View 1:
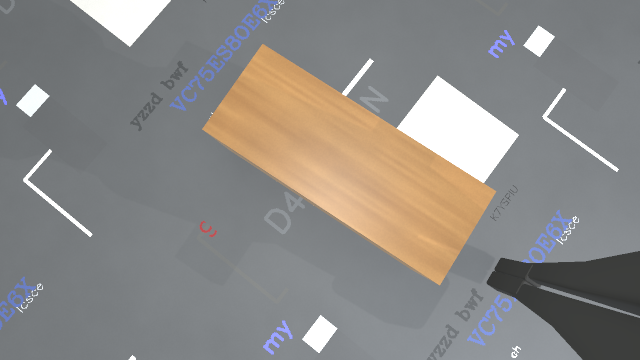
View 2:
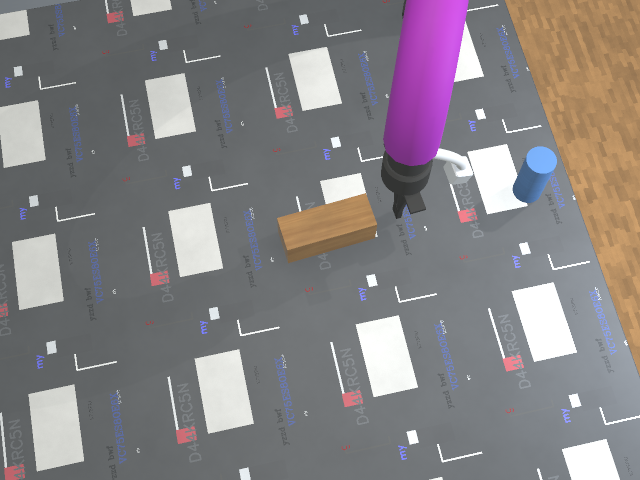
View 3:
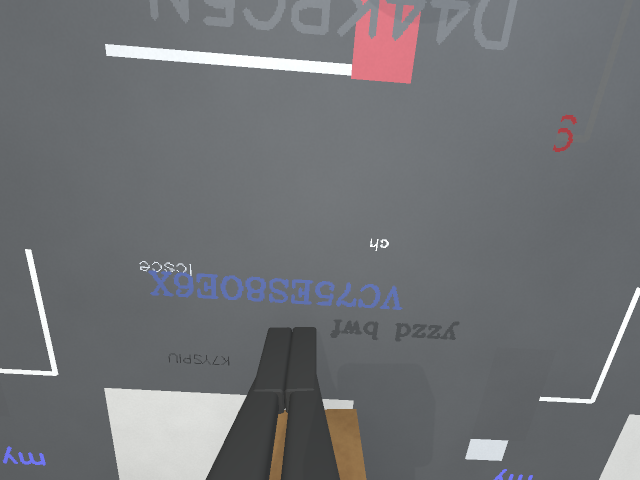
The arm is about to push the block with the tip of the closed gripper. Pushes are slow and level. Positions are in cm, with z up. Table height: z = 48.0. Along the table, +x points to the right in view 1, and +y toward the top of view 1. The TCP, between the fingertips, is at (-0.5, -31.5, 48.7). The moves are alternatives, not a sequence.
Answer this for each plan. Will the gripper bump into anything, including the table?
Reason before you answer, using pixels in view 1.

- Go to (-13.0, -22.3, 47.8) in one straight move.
Path of the gripper's tip: (499, 274) to (281, 118)
Height above the table: 0.7 cm to -0.2 cm
After 3.7 cm, a finger hits the block at (521, 196).
Answer: Yes

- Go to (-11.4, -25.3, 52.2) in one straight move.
Path of the gripper's tip: (499, 274) to (304, 154)
Height above the table: 0.7 cm to 4.2 cm
After 3.9 cm, a finger hits the block at (472, 227).
Answer: Yes

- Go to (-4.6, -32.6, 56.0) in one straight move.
Path of the gripper's tip: (499, 274) to (491, 338)
Height above the table: 0.7 cm to 8.0 cm
Nothing is in the way.
Answer: No
